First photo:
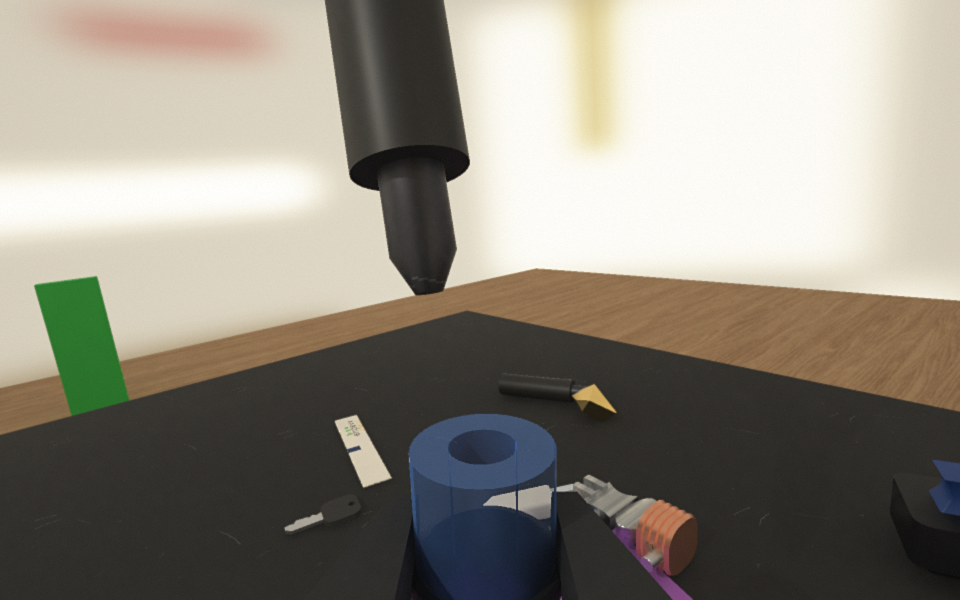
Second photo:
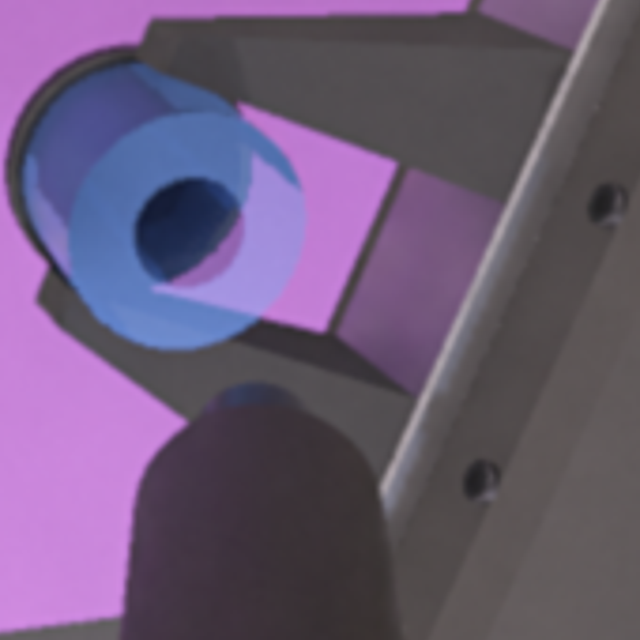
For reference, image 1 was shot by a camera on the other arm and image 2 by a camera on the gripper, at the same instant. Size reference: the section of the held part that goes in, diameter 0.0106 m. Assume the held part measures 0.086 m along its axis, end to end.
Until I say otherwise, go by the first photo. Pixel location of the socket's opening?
[482, 445]
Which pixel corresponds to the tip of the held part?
[429, 292]
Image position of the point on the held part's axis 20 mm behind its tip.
[410, 168]
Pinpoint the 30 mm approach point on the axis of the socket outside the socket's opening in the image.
[476, 269]
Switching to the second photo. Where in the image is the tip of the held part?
[254, 409]
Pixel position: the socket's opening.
[189, 232]
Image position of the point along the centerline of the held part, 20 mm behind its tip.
[258, 521]
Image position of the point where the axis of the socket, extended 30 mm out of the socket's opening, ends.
[293, 343]
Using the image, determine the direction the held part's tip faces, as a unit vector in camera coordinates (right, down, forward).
[0.00, -0.30, 0.95]
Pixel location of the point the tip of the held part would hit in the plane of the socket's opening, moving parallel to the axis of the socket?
[168, 302]
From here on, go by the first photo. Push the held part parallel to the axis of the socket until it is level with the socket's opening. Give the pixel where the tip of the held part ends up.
[437, 449]
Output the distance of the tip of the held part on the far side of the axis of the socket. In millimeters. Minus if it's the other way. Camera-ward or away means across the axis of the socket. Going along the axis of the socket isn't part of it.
-0.4
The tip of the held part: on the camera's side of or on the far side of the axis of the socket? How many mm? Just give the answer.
0.4 mm to the camera's side
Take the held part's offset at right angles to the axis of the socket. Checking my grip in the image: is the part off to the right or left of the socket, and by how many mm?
Left, 7.5 mm
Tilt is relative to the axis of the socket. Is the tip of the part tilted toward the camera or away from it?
toward
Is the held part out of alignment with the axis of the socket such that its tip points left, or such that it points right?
right
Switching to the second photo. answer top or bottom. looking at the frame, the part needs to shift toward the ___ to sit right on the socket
top
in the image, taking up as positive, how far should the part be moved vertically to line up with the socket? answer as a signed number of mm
+7.2 mm
